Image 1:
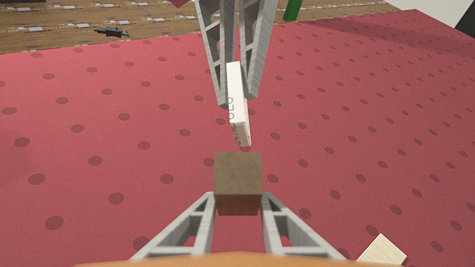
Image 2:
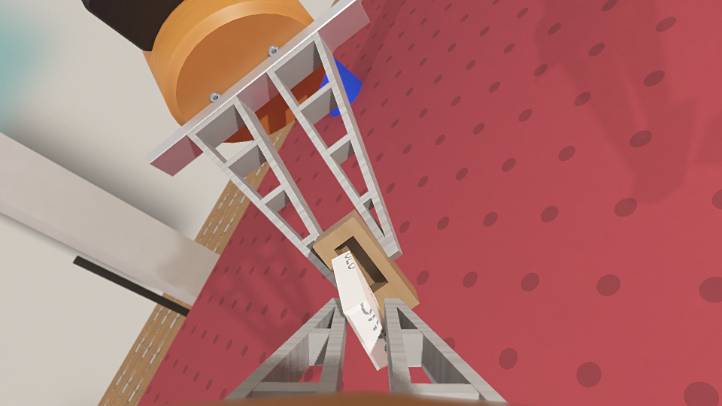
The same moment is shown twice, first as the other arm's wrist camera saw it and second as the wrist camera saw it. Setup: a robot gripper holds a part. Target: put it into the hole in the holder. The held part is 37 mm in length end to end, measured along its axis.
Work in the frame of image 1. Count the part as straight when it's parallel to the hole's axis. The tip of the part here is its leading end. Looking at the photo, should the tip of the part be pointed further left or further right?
It should be pointed further left.

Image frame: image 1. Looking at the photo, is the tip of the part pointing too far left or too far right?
It's pointing too far right.

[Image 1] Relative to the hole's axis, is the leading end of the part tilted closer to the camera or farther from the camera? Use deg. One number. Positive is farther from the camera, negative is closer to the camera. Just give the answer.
-10

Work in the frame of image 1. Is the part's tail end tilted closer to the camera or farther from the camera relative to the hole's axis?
farther

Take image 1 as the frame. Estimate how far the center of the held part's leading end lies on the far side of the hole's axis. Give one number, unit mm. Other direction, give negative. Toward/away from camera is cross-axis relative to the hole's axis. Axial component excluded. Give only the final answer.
-1.2

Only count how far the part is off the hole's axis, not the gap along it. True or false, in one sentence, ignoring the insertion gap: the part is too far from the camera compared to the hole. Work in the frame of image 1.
False, it is not too far from the camera.

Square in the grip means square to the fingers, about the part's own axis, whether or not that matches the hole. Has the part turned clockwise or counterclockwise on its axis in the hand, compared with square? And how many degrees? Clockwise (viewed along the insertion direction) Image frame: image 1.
27° counterclockwise

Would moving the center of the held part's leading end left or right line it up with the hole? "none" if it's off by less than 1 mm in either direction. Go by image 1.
left

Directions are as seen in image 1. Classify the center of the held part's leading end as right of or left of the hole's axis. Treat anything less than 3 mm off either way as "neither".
neither

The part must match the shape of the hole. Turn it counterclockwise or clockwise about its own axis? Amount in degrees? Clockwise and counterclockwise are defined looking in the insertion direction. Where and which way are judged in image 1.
10° counterclockwise

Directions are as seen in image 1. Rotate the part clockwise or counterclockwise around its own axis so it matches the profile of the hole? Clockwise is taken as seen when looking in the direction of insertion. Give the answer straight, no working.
counterclockwise
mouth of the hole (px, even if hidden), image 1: (236, 165)
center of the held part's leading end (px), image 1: (241, 136)
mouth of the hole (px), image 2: (361, 266)
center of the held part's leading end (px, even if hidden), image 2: (353, 277)
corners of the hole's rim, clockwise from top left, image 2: (333, 249), (353, 235), (388, 282), (369, 295)
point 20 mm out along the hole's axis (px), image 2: (360, 284)
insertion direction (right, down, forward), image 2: [0.01, -0.15, 0.99]
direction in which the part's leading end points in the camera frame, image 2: [-0.14, -0.24, 0.96]
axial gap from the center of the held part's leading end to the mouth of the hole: 12.8 mm
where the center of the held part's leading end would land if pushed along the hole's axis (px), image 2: (354, 266)
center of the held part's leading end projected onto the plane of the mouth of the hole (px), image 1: (241, 164)

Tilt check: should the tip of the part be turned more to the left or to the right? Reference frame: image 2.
right

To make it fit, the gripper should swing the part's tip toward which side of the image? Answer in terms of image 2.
Right
